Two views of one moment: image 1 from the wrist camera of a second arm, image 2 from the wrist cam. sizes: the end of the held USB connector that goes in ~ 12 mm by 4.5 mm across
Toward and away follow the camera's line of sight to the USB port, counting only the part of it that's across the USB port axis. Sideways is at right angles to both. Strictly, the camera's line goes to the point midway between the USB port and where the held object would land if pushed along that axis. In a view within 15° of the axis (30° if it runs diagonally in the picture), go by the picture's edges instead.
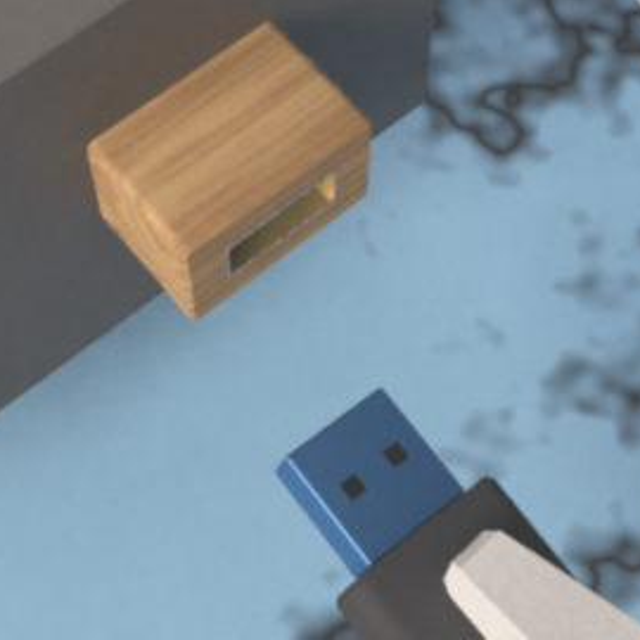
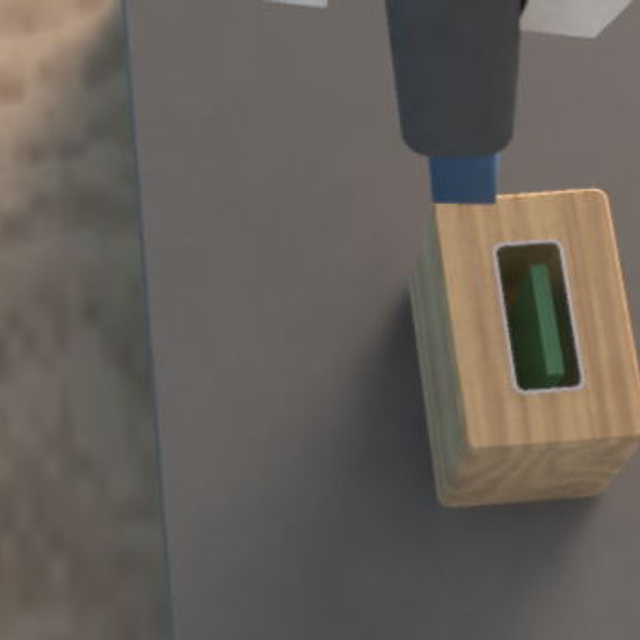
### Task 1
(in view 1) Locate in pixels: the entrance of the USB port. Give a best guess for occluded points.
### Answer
(282, 223)
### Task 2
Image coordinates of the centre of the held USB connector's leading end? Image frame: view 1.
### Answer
(327, 428)
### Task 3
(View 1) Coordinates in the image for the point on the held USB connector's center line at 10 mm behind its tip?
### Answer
(397, 517)
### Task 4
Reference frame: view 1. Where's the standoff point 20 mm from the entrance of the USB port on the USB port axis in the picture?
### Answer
(425, 378)
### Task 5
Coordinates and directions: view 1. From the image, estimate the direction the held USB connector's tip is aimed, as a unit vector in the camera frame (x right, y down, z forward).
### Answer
[-0.61, -0.74, 0.30]
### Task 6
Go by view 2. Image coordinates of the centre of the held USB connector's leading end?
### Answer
(470, 130)
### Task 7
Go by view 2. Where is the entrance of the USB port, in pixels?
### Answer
(538, 315)
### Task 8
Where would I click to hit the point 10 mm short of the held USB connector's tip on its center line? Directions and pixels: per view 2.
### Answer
(466, 52)
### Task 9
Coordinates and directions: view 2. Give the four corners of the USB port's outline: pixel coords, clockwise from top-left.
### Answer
(495, 246), (558, 241), (582, 386), (517, 391)
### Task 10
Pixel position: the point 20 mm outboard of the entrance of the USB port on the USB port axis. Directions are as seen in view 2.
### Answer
(597, 194)
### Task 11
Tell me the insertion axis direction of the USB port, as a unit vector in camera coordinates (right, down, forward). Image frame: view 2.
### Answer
[0.01, 0.30, 0.95]
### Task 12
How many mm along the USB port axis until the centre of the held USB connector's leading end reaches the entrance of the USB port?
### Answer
16.1 mm
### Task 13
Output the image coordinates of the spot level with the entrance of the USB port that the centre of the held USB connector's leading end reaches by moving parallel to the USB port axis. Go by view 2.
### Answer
(438, 233)
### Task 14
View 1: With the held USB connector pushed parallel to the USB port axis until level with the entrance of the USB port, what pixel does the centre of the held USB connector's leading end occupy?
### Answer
(219, 304)
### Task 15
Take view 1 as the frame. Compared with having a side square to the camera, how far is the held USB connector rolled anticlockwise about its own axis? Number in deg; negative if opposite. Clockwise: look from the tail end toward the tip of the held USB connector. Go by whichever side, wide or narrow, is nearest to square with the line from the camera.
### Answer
-25
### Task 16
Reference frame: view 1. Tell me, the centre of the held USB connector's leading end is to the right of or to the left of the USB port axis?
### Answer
Left
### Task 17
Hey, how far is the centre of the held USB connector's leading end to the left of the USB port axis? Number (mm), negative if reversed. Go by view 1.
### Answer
9.5
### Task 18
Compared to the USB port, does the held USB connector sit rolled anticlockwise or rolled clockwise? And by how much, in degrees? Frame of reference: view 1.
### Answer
12° clockwise
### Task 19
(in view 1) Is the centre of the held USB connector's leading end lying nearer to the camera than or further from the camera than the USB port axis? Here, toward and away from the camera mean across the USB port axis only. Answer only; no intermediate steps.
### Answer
Further
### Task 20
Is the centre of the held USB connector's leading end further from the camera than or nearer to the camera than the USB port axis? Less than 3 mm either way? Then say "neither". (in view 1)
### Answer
Further
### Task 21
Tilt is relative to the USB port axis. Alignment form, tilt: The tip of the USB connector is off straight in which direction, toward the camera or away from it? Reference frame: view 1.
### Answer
The tip is off straight by 10° toward the camera.
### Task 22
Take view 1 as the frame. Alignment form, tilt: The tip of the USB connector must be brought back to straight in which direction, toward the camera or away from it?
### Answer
The tip must be brought back 10° away from the camera.
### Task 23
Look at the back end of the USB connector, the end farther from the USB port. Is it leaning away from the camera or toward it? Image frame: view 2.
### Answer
Toward it
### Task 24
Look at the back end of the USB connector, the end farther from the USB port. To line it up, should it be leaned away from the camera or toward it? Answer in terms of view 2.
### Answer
Away
